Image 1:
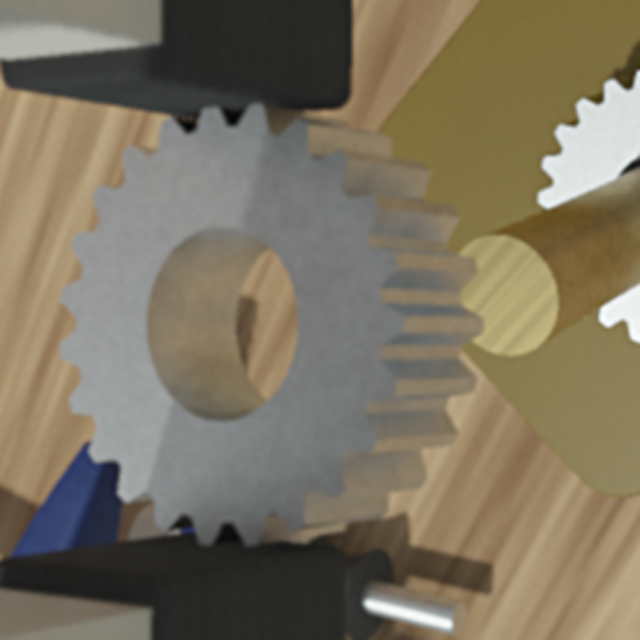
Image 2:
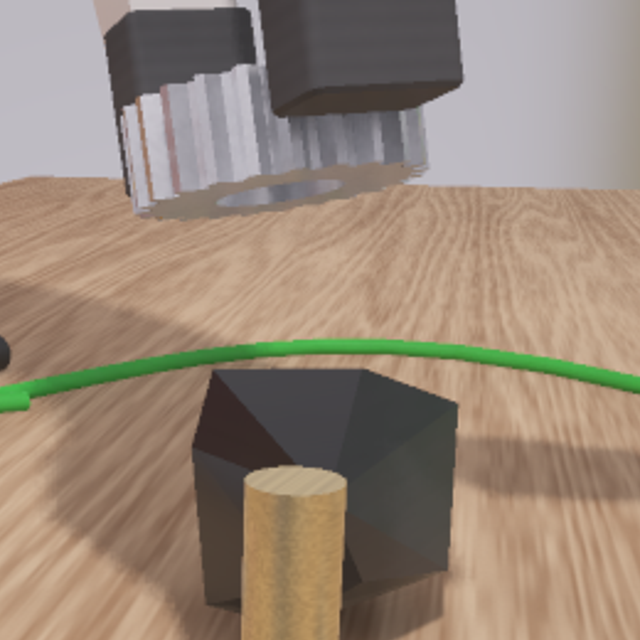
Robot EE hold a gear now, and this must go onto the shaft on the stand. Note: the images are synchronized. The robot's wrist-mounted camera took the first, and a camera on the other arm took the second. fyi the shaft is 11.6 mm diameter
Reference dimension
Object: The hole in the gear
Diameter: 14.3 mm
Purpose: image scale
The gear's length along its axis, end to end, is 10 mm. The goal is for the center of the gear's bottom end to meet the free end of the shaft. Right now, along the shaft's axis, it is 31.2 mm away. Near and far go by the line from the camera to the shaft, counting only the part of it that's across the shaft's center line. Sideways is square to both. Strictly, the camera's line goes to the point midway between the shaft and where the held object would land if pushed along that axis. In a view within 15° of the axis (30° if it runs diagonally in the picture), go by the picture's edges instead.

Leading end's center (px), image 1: [306, 324]
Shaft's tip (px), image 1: [502, 295]
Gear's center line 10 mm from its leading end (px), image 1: [223, 323]
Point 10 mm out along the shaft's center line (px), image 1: [450, 322]
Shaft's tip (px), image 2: [295, 480]
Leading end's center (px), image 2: [280, 193]
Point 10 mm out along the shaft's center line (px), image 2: [298, 394]
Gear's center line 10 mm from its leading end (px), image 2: [268, 98]
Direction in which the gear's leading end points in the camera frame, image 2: [0.14, 0.98, 0.15]
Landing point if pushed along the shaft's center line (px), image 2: [272, 469]
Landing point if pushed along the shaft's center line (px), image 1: [492, 241]
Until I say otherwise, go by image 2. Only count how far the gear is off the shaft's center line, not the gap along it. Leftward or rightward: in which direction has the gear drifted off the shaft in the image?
Leftward
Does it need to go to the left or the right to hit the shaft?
right
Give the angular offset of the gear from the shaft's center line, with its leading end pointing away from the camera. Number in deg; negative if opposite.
-12
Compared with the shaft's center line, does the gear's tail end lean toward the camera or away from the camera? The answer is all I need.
Away
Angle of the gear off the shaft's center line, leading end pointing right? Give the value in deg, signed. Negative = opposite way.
9
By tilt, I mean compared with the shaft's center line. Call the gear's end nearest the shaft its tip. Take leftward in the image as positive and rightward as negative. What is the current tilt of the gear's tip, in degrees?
-9°
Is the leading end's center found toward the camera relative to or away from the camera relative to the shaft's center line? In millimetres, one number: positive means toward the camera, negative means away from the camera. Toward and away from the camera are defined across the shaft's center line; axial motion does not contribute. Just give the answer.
-4.5
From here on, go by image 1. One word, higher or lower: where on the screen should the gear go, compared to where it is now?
lower
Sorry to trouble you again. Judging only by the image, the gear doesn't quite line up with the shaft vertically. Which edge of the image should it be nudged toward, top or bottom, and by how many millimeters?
Bottom, 5.0 mm
